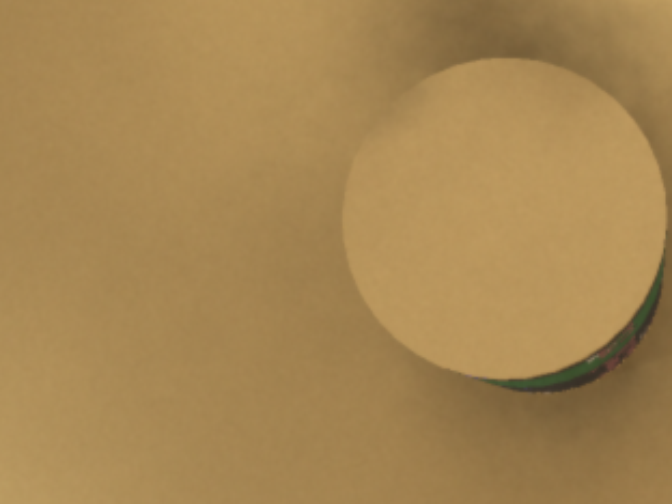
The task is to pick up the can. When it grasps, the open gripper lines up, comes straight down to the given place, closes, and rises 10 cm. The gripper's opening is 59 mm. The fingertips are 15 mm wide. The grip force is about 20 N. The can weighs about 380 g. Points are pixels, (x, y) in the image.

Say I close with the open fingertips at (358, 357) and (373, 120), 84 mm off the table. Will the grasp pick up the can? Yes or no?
No
